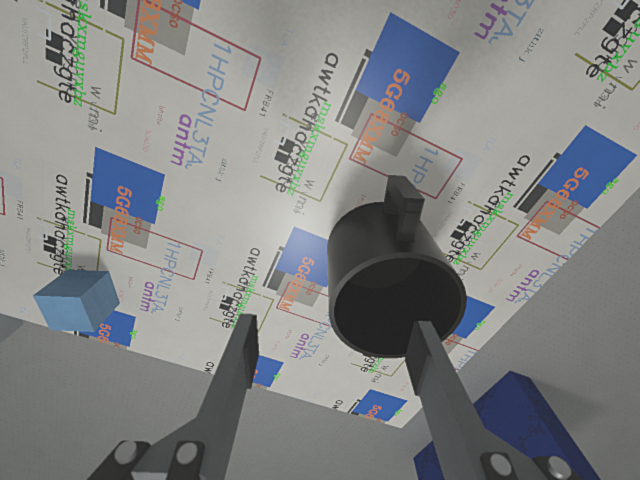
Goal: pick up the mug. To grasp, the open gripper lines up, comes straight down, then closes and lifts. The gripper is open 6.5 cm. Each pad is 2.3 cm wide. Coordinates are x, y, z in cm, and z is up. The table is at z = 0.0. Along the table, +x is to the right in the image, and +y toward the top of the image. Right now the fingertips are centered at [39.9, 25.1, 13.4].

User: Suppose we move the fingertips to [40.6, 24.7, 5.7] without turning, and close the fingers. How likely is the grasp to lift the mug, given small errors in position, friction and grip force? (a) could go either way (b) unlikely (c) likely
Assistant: a

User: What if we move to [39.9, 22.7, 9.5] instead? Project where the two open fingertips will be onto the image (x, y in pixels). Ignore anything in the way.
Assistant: [275, 313] and [386, 318]

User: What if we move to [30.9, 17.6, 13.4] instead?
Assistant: [108, 431] and [227, 436]

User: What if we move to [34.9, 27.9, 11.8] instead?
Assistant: [142, 257] and [292, 264]

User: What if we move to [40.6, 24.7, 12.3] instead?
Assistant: [277, 322] and [416, 328]

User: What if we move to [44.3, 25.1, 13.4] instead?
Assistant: [361, 335] and [511, 341]

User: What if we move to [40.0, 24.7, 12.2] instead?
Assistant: [264, 320] and [402, 326]

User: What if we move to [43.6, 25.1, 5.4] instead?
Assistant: [336, 244] and [434, 248]

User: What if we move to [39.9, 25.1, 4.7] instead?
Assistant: [282, 238] and [376, 243]
